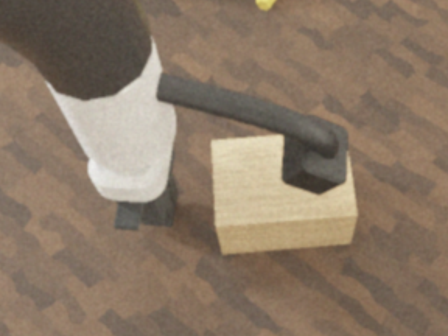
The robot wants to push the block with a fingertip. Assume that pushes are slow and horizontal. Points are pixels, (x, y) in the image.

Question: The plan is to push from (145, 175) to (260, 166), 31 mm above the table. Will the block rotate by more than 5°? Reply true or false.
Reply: true
